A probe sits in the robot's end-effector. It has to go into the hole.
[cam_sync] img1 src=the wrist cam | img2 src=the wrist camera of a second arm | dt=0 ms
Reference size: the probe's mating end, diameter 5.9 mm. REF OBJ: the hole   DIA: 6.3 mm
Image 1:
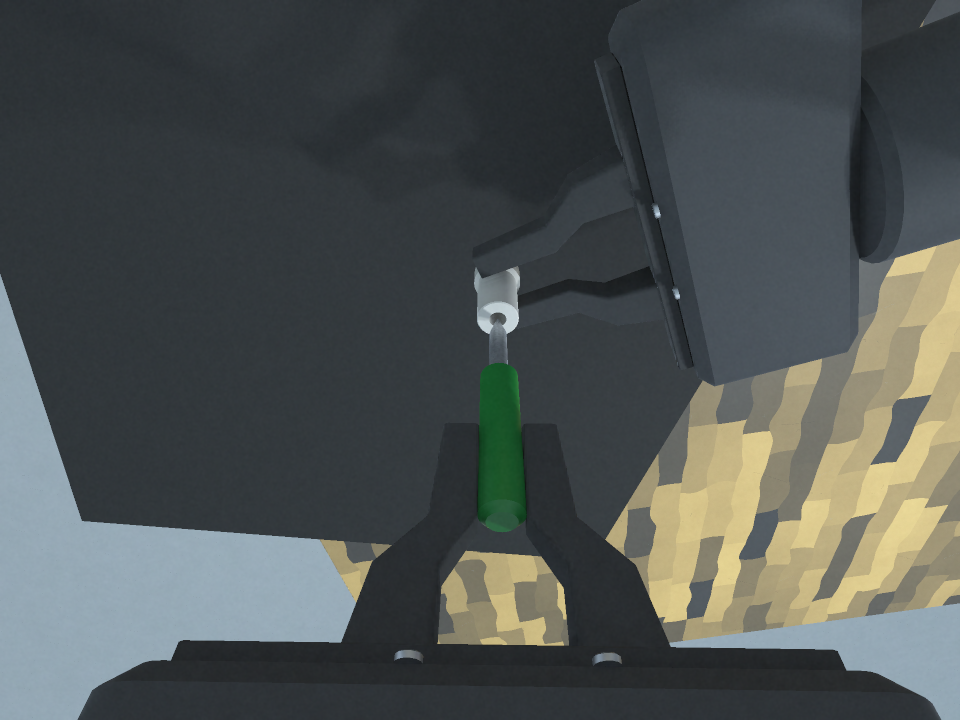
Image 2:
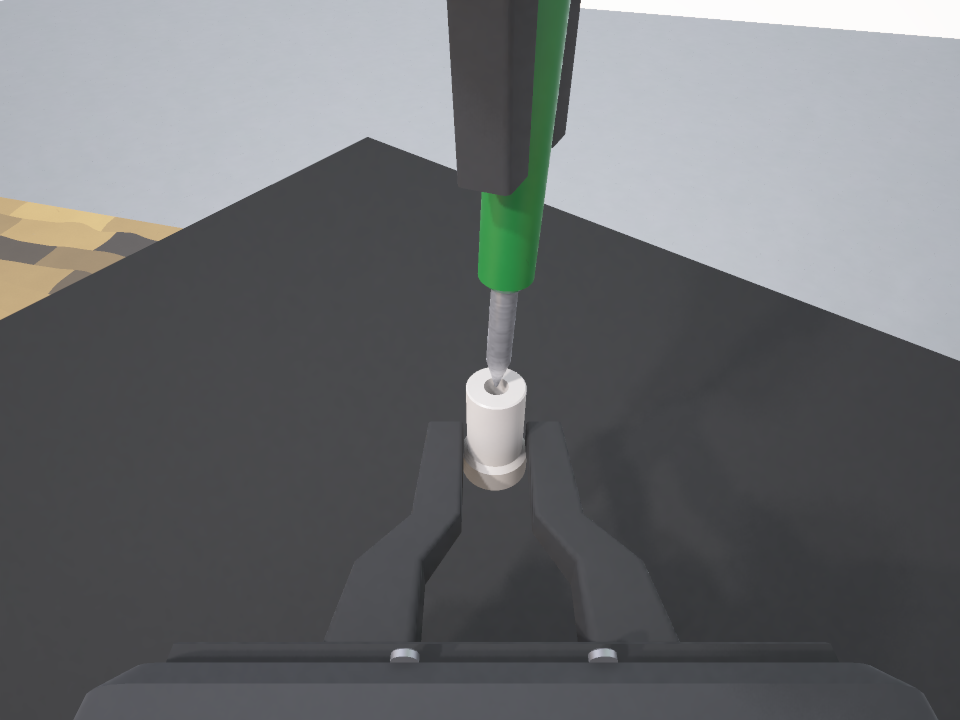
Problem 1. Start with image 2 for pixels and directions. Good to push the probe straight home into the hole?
Not yet. Tilt the probe's back end 2° left, pivoting on its leading end. Then guide it straight in.
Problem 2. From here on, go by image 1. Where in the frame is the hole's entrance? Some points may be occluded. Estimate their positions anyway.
[497, 319]
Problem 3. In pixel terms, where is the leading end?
[497, 319]
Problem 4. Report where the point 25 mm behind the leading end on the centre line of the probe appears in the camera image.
[498, 362]
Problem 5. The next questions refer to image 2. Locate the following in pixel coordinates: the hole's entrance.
[496, 386]
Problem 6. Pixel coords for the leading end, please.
[496, 385]
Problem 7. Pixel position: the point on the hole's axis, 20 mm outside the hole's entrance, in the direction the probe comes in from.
[498, 323]
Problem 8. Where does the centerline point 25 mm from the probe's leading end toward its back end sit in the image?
[503, 305]
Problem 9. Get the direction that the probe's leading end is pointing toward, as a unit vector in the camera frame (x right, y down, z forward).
[-0.04, 0.73, 0.68]
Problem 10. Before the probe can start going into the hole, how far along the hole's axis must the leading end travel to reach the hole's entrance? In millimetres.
0.2 mm
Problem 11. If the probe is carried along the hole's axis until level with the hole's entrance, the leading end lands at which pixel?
[496, 386]
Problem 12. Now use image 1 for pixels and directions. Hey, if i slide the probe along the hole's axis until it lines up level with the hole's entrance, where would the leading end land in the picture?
[497, 319]
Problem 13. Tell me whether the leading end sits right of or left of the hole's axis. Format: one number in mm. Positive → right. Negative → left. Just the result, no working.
0.0
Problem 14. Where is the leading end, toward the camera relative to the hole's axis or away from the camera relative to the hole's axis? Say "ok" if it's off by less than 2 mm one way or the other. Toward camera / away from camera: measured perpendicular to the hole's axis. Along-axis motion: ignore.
ok
